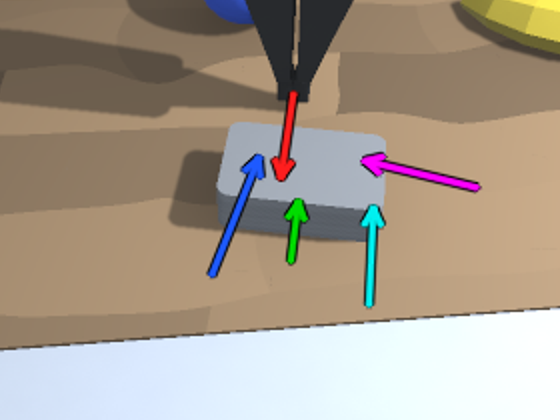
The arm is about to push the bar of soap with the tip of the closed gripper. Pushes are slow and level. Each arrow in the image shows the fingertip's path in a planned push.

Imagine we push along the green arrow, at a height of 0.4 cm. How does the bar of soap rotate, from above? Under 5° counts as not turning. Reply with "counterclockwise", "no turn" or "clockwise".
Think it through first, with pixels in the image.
The push goes from [290, 260] to [298, 202].
In the image, it goes mostly up.
The center of mass is at [302, 180]. Projected to the push's height, it's at [301, 190].
The push's line passes through the center of mass.
Pushing up, through the center of mass, slides it with almost no turn.
Answer: no turn
